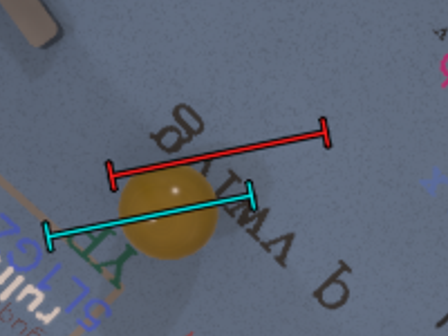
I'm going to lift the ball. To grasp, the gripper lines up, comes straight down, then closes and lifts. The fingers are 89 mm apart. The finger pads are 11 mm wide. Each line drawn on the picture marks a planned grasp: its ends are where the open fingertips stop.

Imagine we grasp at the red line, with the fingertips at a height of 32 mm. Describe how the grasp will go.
A finger catches its edge, and pushes it aside.
